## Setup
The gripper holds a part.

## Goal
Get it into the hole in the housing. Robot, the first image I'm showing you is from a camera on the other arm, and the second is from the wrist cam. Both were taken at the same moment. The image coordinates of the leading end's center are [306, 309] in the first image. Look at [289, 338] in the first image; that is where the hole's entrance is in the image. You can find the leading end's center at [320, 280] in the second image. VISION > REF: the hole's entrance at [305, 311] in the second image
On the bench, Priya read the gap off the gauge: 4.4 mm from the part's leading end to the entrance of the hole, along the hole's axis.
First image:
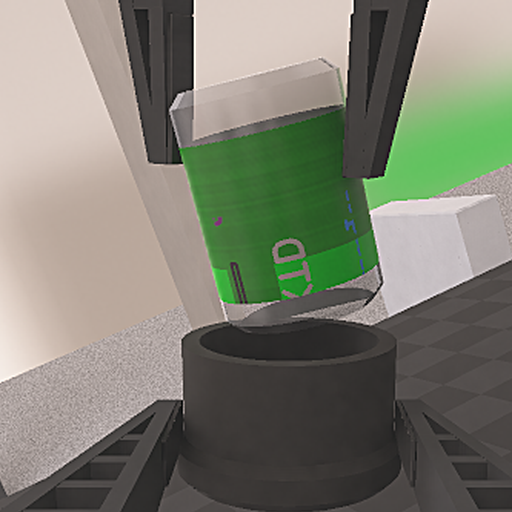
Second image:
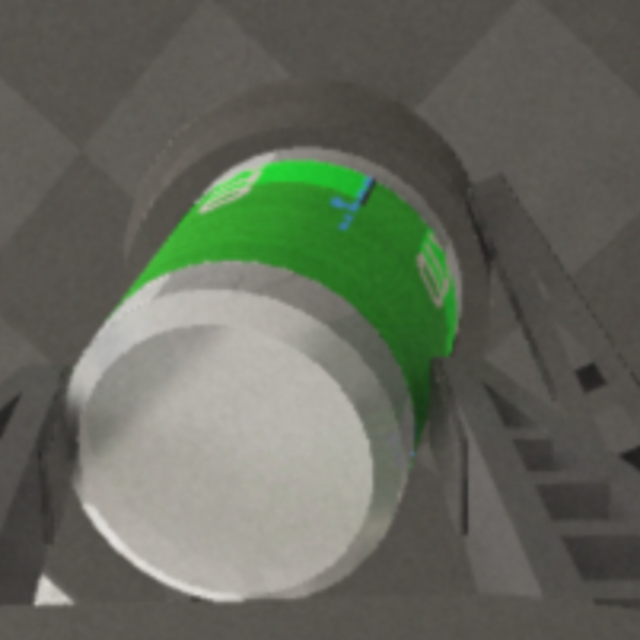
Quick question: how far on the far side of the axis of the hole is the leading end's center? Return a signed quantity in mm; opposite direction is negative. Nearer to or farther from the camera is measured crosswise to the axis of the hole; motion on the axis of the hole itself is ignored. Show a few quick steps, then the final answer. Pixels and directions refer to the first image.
The first image: leading end at [306, 309], hole at [289, 338]
The second image: leading end at [320, 280], hole at [305, 311]
Let g be the gap along the axis, d the offset away from the first image's camera, and s the offset to the right in the first image
s ≈ 2.9 mm
In the first image it looks 5.0 mm out along the axis: 0.97 g + 0.23 d = 5.0
In the second image it looks -2.9 mm out along the axis: 0.25 g - 0.87 d - 0.42 s = -2.9
Solving: g = 4.4 mm, d = 3.2 mm
Final answer: +3.2

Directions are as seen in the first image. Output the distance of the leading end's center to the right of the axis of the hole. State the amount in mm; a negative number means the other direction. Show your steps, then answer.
Leading end at [306, 309], hole at [289, 338]
Gap along the axis ≈ 4.4 mm
Pushed straight in, it lands at [306, 334]
Its miss has a component of 17.3 px to the right
Scale that way ≈ 5.92 px/mm
Offset = 17.3 / 5.92 = 2.9 mm
Final answer: +2.9

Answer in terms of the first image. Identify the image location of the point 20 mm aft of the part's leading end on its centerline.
[278, 192]

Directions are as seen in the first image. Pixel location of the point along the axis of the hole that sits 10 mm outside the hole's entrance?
[289, 279]

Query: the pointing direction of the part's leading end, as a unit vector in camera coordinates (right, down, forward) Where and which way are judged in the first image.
[0.23, 0.91, 0.35]

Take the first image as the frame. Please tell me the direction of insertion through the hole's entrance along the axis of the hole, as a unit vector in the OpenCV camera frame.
[0.00, 0.95, 0.30]

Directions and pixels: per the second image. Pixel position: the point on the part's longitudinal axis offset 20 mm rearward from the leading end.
[275, 366]

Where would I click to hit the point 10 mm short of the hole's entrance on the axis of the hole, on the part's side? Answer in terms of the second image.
[304, 338]

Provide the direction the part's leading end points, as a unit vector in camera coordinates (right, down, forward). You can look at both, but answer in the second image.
[0.20, -0.43, 0.88]

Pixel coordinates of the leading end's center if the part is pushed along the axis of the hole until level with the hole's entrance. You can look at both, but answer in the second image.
[320, 270]

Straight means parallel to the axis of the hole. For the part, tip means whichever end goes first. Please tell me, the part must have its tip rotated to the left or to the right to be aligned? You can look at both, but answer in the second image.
To the left.

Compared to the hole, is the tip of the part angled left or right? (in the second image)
Right.
